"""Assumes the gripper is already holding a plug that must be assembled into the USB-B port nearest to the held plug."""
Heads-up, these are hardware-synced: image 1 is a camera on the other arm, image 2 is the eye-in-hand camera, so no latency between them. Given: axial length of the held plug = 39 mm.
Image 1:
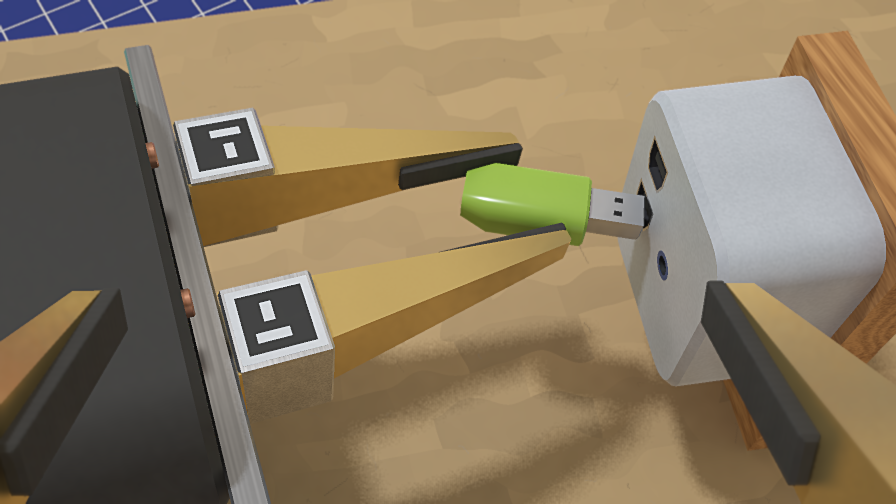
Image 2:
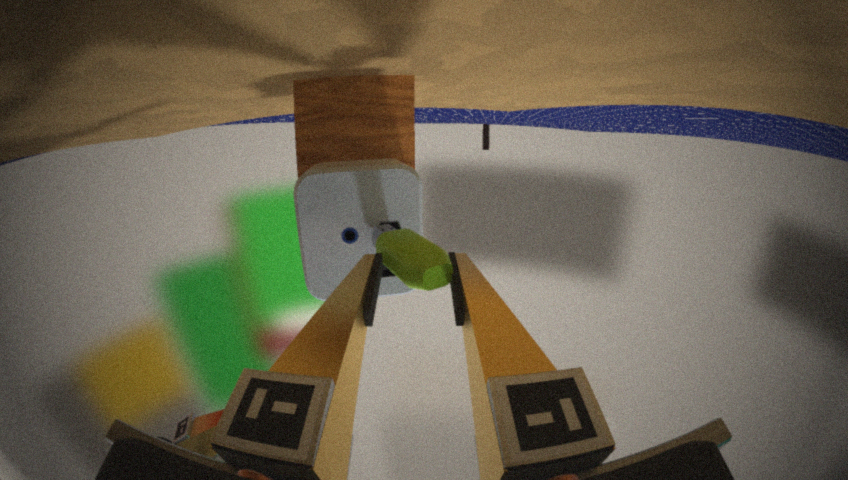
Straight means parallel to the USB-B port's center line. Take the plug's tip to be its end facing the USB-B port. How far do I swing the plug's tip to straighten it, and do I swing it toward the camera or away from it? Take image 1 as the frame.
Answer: 7.9°, away from the camera
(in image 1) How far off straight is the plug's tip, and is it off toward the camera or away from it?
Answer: 7.9°, toward the camera
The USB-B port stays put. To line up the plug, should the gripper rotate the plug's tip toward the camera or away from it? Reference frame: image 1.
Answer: Rotate the tip 7.9° away from the camera.
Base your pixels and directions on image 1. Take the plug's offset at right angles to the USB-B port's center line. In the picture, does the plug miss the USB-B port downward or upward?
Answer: It misses downward in the picture.
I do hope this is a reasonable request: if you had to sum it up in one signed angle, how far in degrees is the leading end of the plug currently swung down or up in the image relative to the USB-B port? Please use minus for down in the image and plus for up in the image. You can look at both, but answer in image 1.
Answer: -16.0°
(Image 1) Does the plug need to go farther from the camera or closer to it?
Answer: Farther from the camera, by 2 mm.
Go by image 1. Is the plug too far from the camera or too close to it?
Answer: Too close to the camera, by 2 mm.
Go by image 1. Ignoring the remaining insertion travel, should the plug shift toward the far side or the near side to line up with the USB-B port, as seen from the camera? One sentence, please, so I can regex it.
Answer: It should shift toward the far side.
